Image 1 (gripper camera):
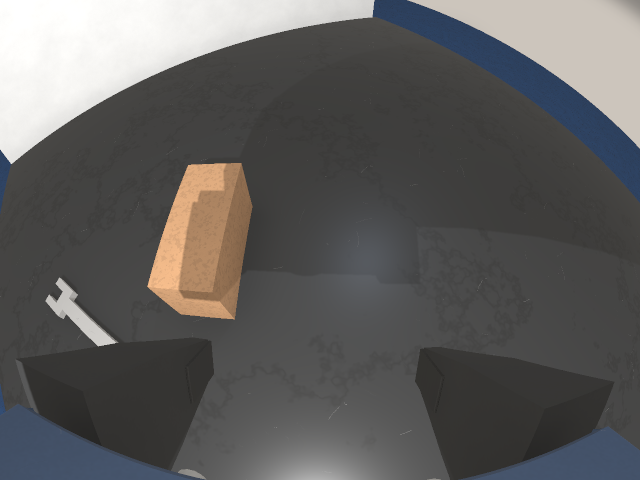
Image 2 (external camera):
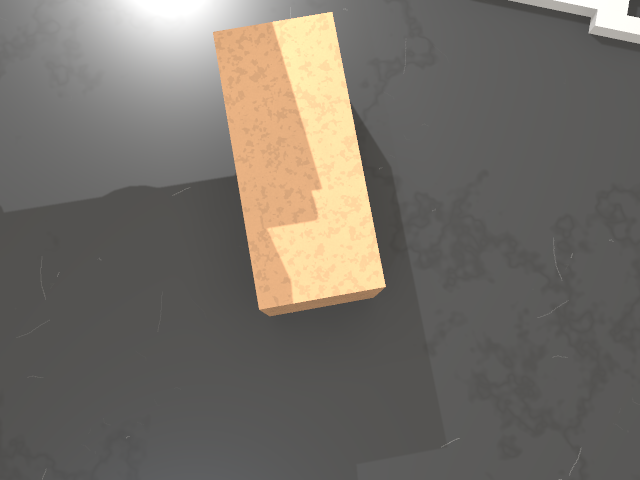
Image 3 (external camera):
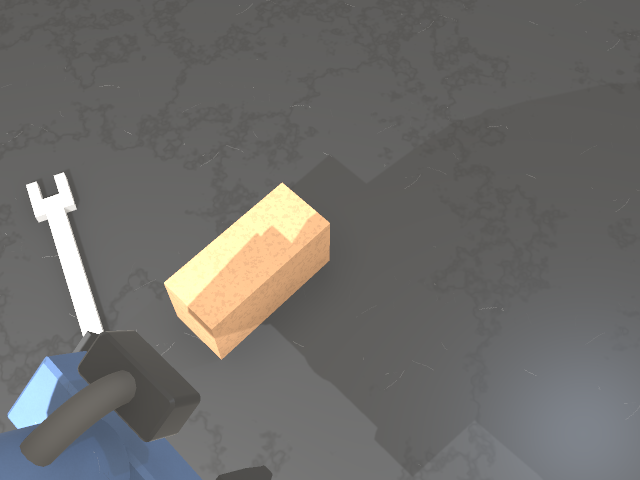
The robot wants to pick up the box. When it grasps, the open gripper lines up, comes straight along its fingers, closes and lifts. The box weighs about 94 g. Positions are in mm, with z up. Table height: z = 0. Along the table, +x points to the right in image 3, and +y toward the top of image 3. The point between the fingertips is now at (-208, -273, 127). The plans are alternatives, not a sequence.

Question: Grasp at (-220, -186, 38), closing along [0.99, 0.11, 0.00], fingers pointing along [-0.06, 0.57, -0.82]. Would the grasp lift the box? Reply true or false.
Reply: false

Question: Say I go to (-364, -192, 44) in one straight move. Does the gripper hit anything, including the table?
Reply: No

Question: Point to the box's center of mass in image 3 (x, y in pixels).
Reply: (251, 271)

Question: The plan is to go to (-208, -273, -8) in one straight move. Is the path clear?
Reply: No

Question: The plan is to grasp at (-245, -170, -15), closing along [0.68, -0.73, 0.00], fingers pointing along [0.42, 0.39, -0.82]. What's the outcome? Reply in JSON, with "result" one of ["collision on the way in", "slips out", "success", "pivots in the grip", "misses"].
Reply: {"result": "collision on the way in"}

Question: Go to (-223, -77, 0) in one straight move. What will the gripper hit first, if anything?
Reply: The box
